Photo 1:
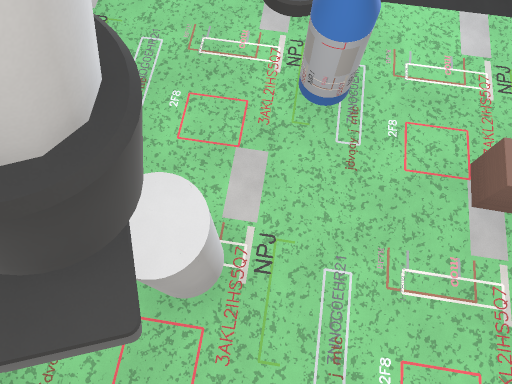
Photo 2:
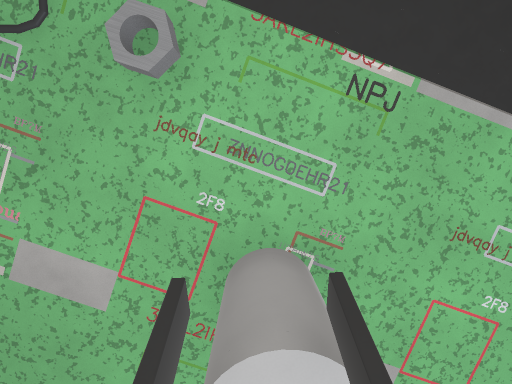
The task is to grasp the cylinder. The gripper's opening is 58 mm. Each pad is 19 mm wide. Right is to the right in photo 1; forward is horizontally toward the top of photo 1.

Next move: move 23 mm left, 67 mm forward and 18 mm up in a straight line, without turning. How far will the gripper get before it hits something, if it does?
All the way
